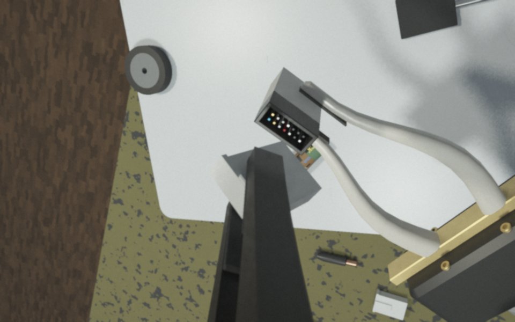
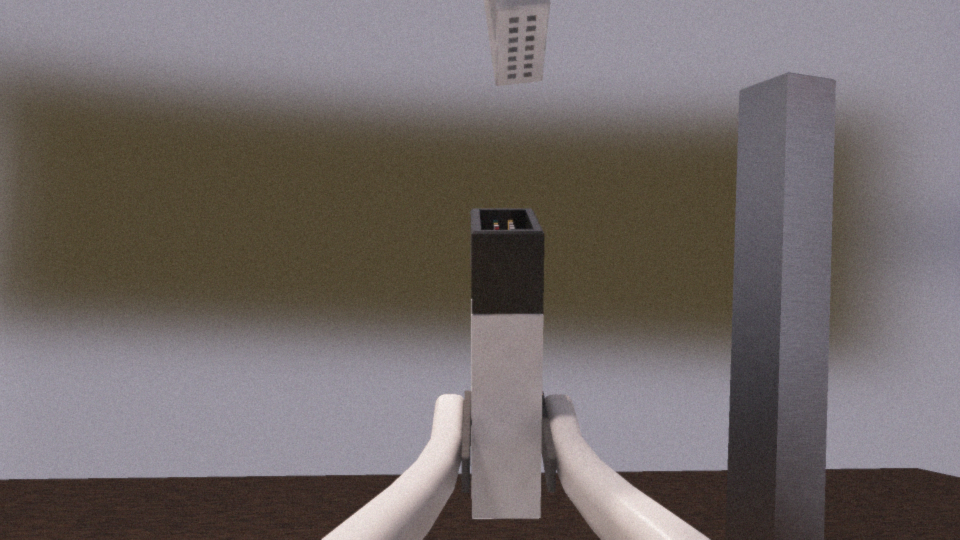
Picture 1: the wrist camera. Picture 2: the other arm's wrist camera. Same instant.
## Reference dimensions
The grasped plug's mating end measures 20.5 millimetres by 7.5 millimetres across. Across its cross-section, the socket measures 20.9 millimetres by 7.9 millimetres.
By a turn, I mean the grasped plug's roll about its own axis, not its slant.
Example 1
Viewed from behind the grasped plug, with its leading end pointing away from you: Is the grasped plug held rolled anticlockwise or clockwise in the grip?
clockwise

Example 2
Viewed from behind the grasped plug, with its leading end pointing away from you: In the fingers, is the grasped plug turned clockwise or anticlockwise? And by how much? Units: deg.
clockwise, 12°

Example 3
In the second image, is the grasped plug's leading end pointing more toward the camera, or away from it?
toward

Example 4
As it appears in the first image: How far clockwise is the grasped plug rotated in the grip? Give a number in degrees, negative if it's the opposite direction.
12

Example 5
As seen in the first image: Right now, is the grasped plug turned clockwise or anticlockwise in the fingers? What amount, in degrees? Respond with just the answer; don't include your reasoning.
clockwise, 12°
